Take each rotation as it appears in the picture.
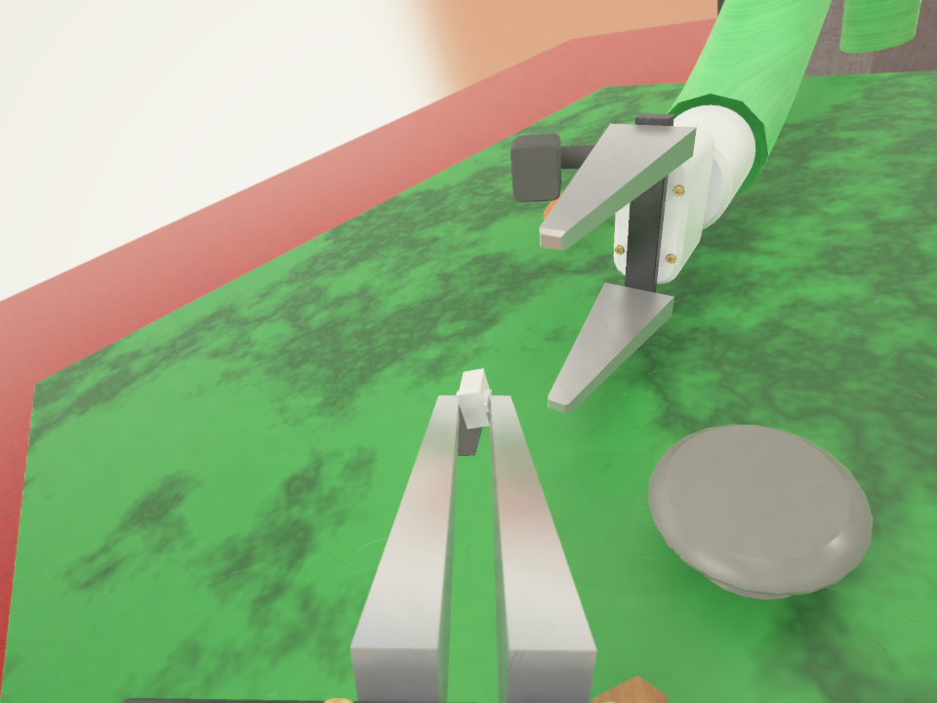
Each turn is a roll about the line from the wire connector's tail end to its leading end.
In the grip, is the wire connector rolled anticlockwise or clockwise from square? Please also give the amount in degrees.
Anticlockwise, 15°
